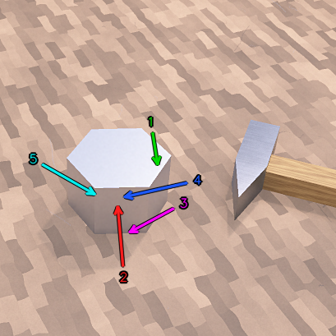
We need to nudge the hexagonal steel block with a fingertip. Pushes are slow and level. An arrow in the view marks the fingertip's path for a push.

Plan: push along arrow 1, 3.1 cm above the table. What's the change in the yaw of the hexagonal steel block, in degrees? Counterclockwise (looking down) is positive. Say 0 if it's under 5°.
-16
